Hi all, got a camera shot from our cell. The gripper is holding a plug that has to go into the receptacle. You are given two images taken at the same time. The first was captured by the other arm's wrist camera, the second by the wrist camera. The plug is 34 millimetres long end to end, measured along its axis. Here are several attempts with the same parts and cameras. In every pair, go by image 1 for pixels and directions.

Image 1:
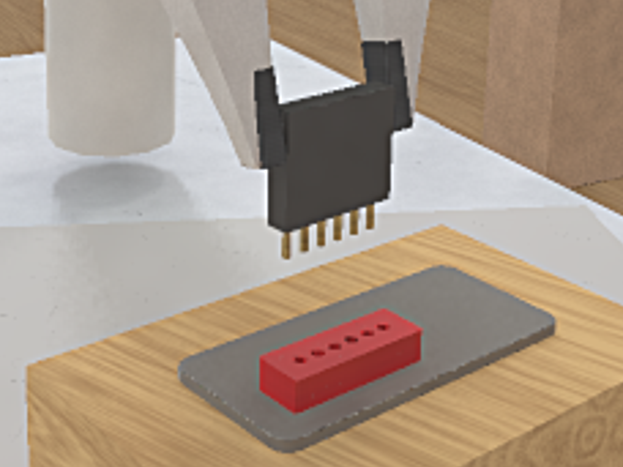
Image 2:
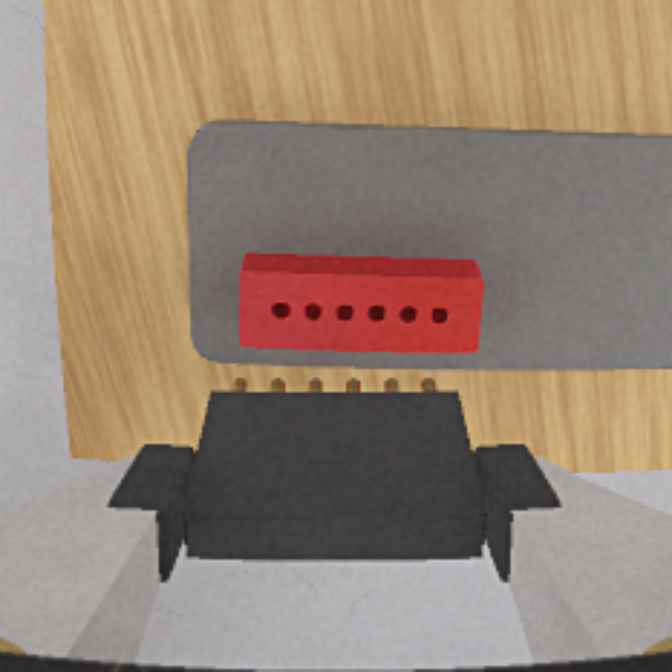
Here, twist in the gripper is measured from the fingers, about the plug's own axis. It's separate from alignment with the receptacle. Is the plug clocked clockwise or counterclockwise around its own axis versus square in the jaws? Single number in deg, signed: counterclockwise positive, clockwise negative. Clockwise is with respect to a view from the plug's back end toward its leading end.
0

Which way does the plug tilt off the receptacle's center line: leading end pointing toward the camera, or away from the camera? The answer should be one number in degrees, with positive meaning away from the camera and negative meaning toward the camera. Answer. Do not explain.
0

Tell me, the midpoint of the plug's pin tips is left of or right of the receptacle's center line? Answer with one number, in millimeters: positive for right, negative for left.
-4

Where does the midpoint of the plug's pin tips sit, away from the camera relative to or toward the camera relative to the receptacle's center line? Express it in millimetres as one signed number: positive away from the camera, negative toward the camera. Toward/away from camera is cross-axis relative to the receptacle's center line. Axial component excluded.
-2
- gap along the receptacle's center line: 26 mm

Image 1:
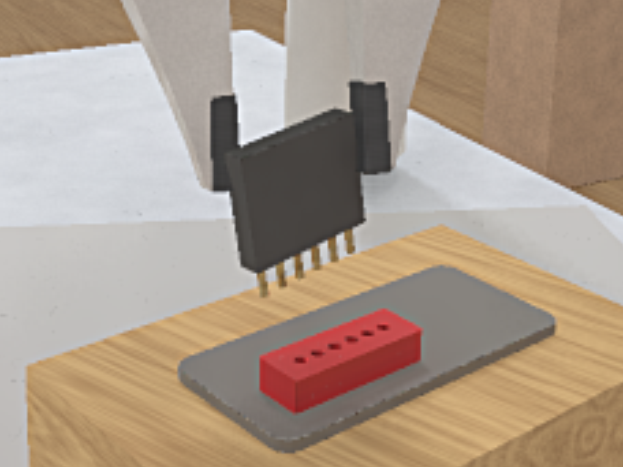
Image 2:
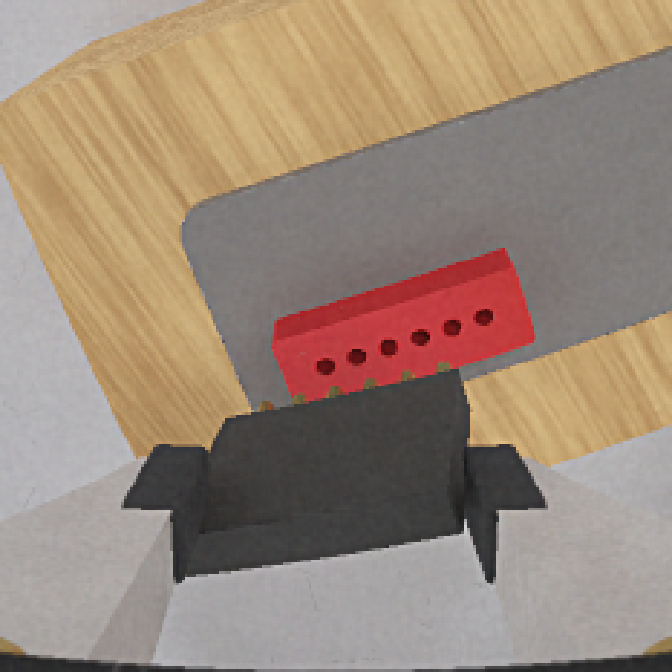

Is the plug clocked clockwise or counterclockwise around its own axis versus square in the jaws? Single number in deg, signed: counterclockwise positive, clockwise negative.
18

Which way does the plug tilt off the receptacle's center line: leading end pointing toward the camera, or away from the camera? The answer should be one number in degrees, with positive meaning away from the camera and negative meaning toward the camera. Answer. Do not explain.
2

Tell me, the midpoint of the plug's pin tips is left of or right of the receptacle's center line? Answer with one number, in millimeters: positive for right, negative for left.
-8

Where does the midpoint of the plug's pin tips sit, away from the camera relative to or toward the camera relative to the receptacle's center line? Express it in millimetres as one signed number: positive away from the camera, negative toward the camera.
-1
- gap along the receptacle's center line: 18 mm

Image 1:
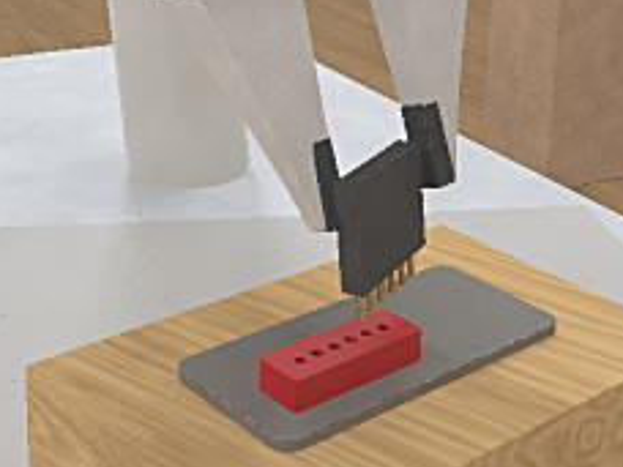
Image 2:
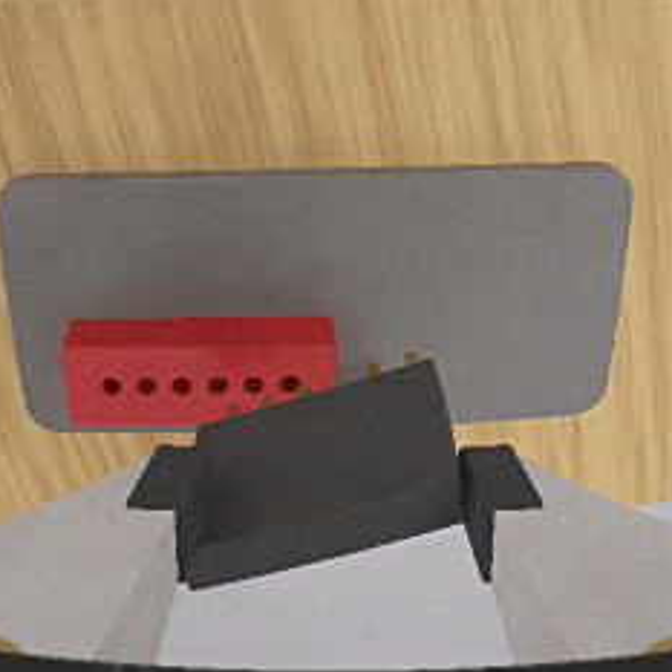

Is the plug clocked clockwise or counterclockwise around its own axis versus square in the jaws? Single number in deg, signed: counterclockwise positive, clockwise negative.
19

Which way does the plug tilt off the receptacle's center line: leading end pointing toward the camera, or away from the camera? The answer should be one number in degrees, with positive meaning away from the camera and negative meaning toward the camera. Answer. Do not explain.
-1

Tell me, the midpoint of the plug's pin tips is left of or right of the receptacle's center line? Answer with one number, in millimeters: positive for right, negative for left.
10

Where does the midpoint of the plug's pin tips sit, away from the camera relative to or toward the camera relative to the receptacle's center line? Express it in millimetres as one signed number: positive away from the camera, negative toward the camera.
14
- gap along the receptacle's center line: 5 mm
